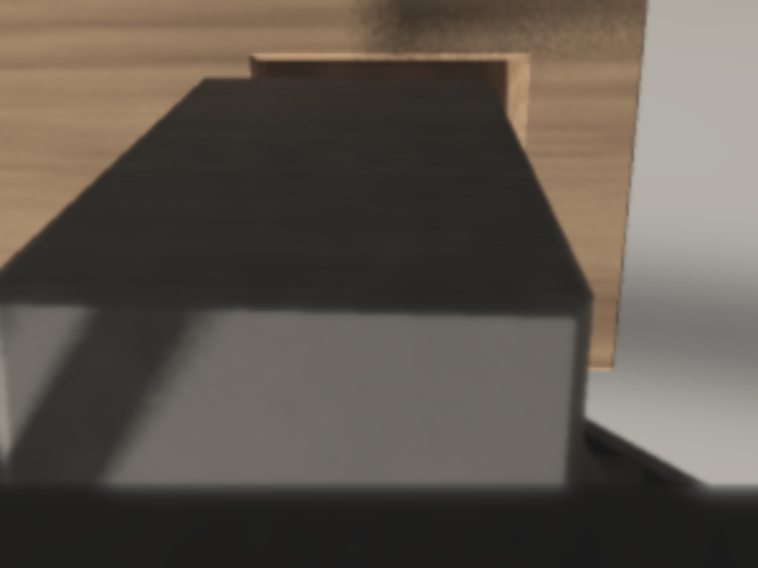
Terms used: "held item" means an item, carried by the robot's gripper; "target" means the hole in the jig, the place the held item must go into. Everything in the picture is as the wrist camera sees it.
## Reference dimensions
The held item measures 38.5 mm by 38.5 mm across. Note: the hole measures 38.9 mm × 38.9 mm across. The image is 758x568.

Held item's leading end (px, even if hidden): [345, 215]
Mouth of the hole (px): [387, 190]
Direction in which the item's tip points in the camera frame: [0.07, -0.32, 0.94]
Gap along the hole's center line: 14.2 mm
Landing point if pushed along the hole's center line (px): [342, 189]
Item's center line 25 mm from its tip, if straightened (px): [351, 270]
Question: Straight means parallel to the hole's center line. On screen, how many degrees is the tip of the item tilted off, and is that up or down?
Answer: 2.2°, down
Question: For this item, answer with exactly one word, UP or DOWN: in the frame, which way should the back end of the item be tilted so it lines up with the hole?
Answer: DOWN
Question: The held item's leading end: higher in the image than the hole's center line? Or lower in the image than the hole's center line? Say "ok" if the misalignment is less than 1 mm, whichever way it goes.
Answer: ok
